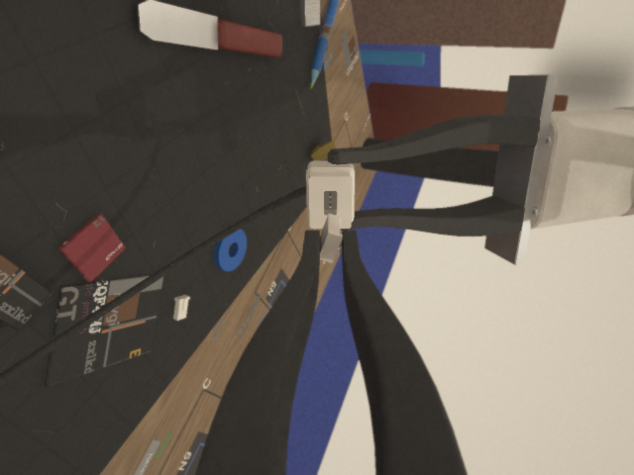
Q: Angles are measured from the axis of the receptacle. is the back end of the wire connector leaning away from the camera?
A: yes

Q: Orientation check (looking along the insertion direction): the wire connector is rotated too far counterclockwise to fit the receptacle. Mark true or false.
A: False

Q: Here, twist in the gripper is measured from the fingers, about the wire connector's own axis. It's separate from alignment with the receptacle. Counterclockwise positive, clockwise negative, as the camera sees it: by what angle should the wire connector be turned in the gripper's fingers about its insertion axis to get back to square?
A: 20°

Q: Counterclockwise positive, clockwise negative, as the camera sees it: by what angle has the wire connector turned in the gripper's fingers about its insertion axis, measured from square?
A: -20°

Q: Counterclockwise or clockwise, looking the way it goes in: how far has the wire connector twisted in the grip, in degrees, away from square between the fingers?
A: clockwise, 20 degrees

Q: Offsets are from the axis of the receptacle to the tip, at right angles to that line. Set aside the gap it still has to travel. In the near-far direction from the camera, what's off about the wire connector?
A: It's too far from the camera.
